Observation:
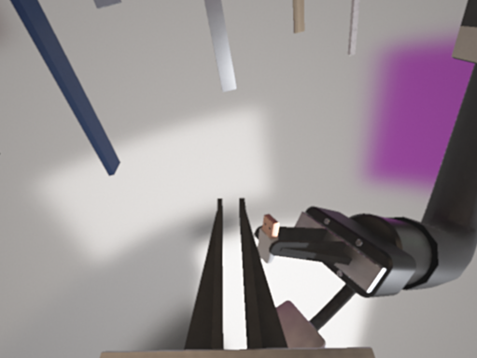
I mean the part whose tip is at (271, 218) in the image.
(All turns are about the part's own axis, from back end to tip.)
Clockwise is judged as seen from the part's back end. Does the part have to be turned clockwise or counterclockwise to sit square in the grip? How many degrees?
0°
